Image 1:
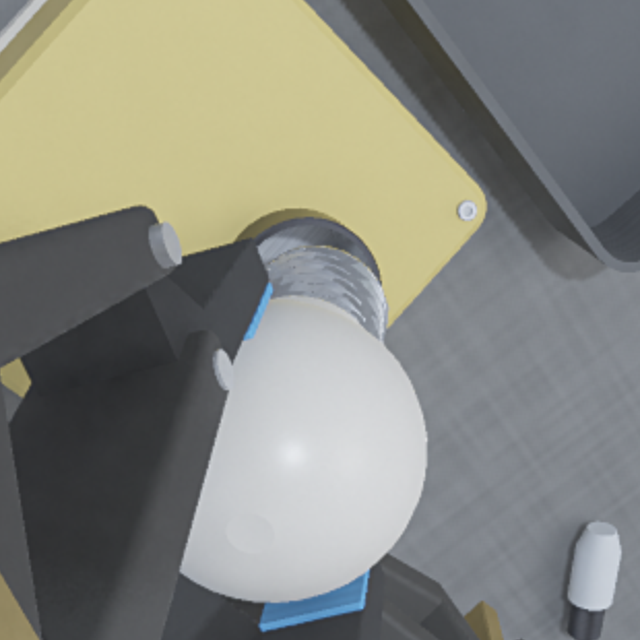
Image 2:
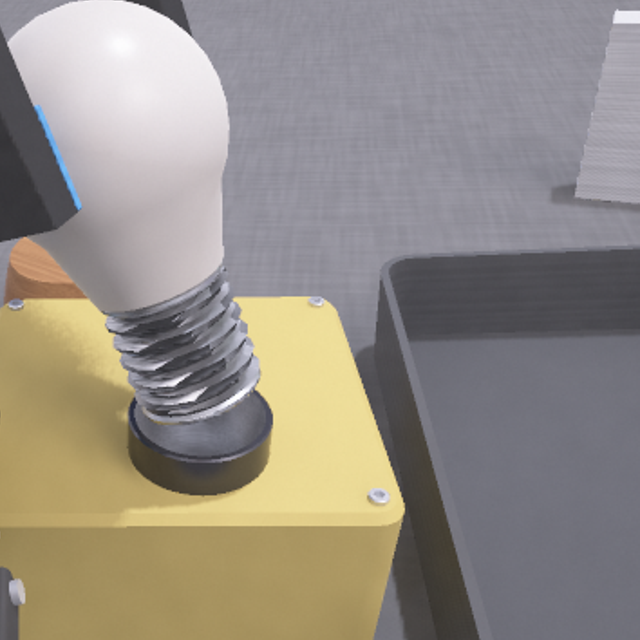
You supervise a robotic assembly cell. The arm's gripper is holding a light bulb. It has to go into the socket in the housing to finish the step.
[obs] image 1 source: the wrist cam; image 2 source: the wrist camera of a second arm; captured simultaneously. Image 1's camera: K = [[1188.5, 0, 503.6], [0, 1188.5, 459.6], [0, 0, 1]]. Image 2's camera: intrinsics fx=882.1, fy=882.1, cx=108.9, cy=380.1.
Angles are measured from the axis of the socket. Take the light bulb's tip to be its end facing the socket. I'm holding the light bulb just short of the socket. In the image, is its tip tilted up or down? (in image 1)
Up
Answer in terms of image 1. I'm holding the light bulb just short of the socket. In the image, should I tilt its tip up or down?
Down
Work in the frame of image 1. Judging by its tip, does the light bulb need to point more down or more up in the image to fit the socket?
down
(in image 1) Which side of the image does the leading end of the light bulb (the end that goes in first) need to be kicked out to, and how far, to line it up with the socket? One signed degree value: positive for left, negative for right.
22°
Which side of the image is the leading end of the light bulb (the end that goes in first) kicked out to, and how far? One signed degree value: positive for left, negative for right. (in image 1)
-22°
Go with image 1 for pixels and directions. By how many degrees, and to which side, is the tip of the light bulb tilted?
22° to the right
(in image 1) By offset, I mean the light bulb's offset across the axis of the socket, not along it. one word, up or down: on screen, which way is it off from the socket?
down
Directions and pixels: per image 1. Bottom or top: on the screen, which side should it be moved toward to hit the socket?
top
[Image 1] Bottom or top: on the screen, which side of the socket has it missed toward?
bottom
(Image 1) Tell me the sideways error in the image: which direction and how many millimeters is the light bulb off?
Right, 1 mm
